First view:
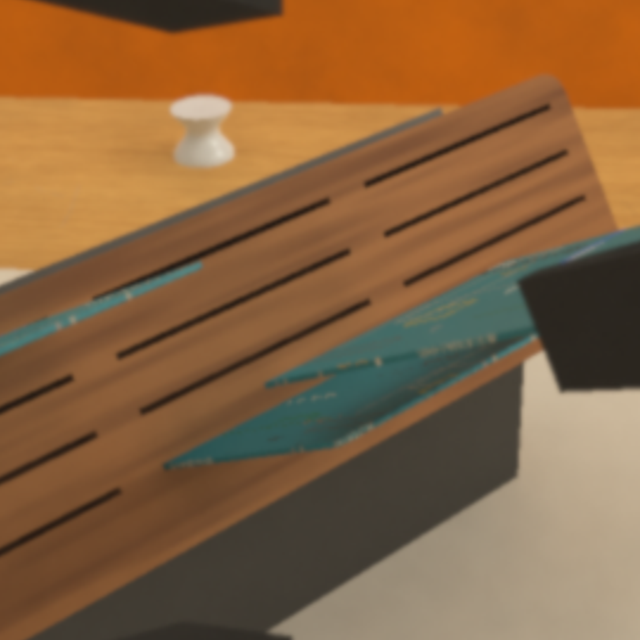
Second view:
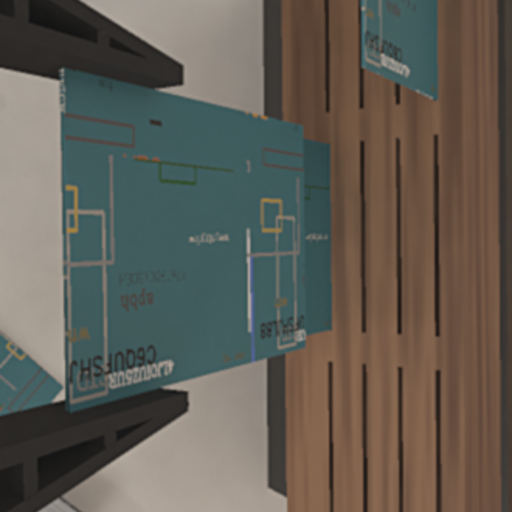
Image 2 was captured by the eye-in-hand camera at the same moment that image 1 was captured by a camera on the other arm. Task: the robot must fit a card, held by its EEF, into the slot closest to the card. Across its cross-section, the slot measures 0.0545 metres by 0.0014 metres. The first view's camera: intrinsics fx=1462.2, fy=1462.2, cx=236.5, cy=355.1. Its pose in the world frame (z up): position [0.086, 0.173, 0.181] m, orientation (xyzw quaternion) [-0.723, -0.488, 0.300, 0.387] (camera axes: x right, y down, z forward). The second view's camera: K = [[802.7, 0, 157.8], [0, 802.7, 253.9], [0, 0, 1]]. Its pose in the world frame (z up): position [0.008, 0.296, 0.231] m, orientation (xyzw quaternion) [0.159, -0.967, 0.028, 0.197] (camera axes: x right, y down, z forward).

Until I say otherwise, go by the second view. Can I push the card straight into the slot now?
Yes. It's lined up and straight, so guide it straight in.
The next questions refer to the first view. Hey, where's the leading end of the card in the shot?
[393, 320]
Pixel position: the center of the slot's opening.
[261, 353]
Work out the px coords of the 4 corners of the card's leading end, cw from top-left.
[270, 379], [501, 263], [503, 268], [272, 385]
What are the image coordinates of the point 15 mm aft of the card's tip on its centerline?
[455, 305]
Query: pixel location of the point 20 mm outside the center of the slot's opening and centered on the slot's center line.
[324, 338]
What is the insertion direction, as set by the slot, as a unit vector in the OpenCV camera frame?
[-0.52, 0.13, 0.85]
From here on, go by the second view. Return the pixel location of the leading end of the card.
[303, 236]
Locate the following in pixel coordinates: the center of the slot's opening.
[363, 236]
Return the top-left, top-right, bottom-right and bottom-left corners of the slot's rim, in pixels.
[359, 144], [364, 143], [366, 329], [361, 329]
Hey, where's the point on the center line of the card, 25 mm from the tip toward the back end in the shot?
[253, 237]
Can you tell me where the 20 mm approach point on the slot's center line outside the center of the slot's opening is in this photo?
[334, 236]
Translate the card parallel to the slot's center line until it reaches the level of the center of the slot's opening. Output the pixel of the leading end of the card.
[363, 236]
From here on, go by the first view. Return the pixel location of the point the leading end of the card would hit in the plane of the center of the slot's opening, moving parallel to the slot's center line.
[261, 352]
